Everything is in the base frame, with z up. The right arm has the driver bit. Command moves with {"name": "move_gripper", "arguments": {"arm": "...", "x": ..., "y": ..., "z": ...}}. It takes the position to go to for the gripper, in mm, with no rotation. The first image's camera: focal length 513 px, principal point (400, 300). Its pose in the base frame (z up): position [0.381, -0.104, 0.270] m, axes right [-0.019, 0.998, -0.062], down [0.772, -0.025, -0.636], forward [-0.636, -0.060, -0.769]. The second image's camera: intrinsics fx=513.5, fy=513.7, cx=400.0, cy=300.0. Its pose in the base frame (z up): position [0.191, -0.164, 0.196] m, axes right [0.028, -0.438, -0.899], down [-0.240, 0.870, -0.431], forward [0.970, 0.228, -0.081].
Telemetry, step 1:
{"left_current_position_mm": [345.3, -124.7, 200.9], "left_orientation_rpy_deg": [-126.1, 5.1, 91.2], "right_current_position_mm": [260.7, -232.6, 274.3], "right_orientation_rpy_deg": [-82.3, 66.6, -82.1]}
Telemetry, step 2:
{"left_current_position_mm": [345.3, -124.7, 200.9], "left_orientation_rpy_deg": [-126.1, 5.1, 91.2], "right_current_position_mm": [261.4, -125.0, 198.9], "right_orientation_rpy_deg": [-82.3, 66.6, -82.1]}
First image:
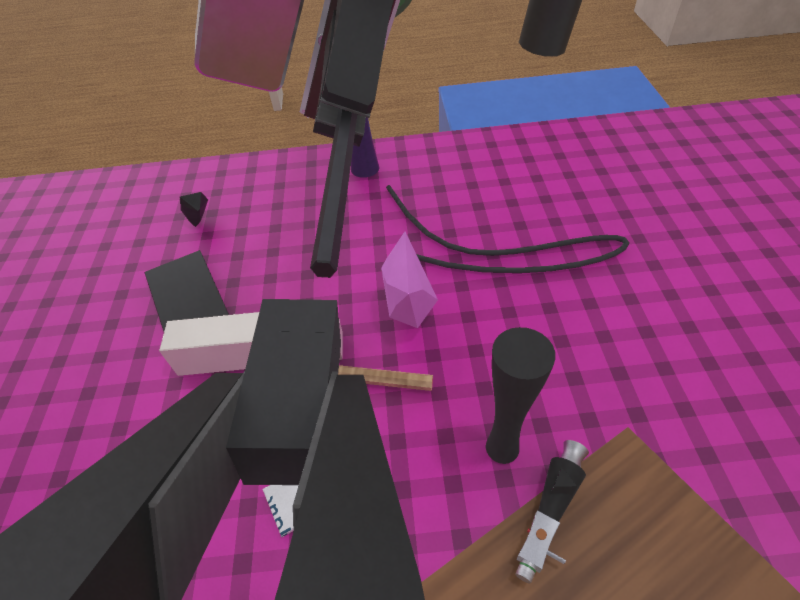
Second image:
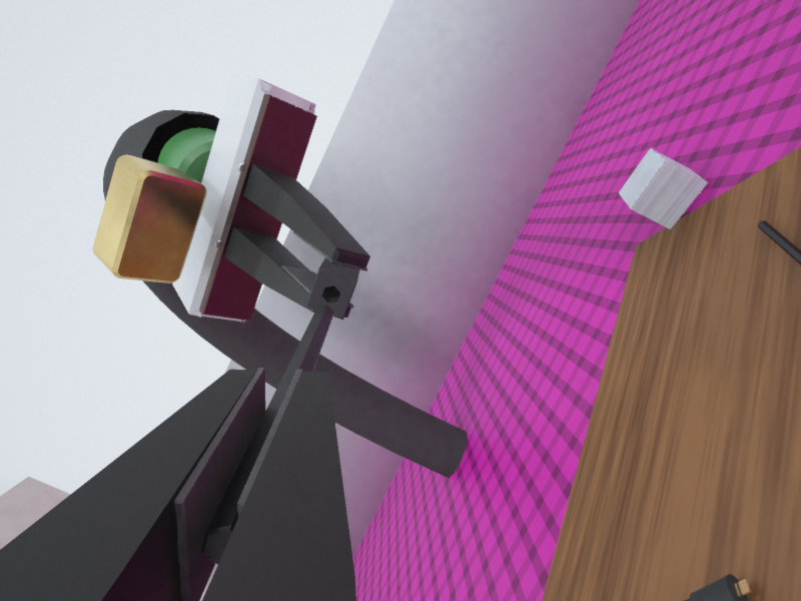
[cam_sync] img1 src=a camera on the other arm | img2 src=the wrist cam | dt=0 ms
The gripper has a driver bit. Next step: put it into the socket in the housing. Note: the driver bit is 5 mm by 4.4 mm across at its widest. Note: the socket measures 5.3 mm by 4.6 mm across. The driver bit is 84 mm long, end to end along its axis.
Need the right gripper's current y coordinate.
-125.0 mm

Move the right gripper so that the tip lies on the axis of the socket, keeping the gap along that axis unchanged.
{"name": "move_gripper", "arguments": {"arm": "right", "x": 261.4, "y": -127.0, "z": 199.3}}

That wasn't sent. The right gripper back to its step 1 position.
{"name": "move_gripper", "arguments": {"arm": "right", "x": 260.7, "y": -232.6, "z": 274.3}}
